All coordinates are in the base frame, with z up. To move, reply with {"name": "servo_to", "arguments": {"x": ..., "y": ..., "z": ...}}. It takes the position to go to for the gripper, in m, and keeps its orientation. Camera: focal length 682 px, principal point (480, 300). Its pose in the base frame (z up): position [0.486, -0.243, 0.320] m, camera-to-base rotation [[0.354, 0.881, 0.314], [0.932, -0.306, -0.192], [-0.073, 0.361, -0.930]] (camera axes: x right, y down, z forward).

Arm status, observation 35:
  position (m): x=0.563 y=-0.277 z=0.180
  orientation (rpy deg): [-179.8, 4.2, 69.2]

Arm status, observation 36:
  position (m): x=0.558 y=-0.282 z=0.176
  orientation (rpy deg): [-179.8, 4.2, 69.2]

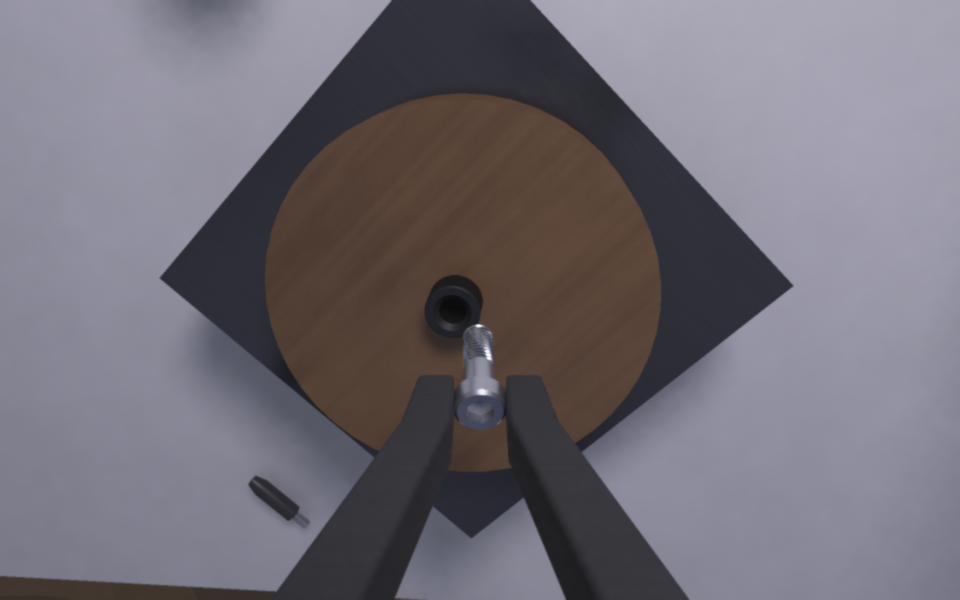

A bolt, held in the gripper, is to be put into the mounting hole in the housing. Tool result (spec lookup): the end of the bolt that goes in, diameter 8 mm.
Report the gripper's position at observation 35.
x=0.563 y=-0.277 z=0.180

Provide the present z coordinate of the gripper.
0.176

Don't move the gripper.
{"name": "servo_to", "arguments": {"x": 0.558, "y": -0.282, "z": 0.176}}
